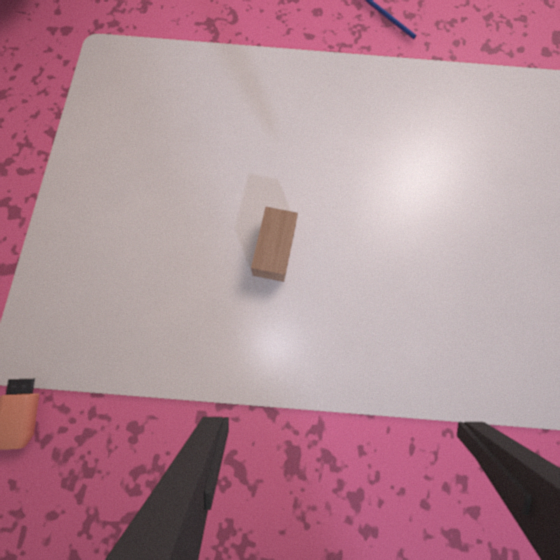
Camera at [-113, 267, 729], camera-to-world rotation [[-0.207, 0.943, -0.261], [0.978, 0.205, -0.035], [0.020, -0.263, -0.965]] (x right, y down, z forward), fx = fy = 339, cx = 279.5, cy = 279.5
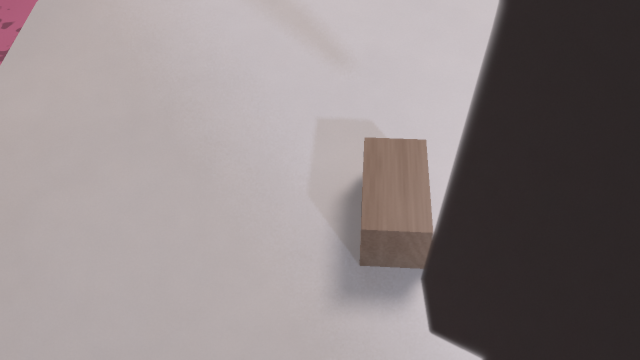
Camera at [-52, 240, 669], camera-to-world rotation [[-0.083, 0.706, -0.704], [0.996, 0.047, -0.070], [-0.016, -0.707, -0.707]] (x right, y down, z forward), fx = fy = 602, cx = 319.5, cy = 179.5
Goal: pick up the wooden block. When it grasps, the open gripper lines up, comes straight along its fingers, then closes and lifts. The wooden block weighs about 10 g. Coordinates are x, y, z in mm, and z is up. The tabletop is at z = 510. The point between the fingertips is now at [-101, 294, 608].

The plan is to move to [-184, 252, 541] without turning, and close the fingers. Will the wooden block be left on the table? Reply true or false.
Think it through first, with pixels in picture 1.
Open fingertips: [209, 244] and [337, 247]
Their height above the table: 31 mm
Way in: clear.
Between the pads: nothing. They close 12 mm short of it.
Answer: true

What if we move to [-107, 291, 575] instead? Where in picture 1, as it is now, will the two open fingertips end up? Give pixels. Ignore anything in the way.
[233, 397] and [410, 401]

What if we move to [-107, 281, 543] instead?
[222, 388] and [367, 391]

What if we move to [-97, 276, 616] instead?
[166, 428] and [412, 432]

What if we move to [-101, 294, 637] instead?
[214, 441] and [517, 447]

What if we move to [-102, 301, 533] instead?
[258, 405] and [397, 408]

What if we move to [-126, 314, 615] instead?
[305, 359] and [534, 364]

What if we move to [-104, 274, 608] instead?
[173, 401] and [398, 406]
